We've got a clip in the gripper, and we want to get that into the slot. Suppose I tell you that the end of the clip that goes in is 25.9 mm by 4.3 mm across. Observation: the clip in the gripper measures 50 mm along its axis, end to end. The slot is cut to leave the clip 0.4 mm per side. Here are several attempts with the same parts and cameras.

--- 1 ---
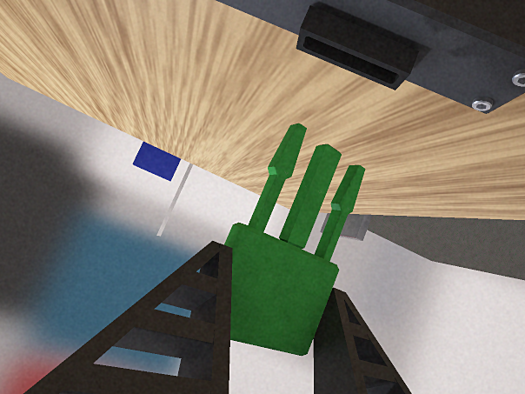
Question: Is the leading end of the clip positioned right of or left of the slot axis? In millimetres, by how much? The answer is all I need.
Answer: right, 3.6 mm

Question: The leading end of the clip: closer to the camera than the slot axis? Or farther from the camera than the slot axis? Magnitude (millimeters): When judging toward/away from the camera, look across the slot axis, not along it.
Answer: closer, 2.2 mm

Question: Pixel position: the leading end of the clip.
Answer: (329, 148)

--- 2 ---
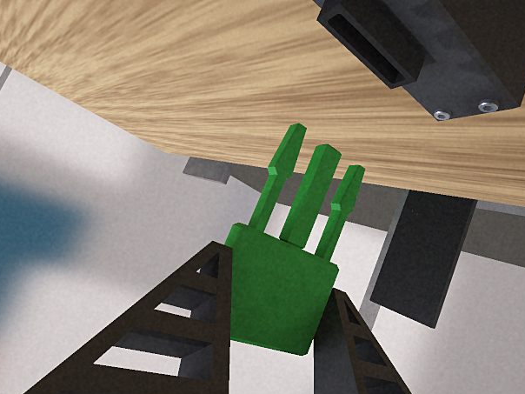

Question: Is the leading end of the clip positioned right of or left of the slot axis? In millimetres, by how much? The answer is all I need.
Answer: 0.0 mm

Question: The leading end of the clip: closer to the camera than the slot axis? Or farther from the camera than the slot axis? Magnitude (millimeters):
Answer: 0.0 mm

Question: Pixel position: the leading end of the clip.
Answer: (329, 148)

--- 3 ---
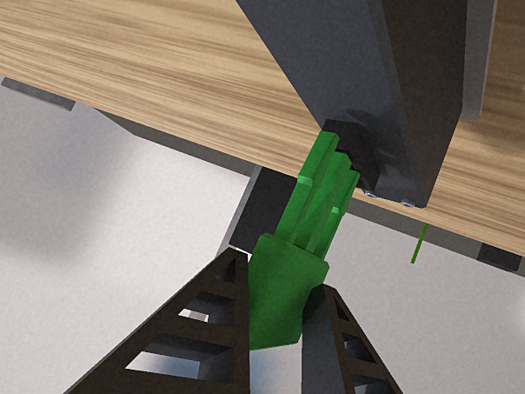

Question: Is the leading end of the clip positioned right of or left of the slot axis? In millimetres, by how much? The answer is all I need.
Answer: left, 2.9 mm

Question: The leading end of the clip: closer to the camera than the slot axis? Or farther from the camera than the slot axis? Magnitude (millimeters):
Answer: closer, 11.5 mm

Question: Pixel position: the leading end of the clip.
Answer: (342, 155)
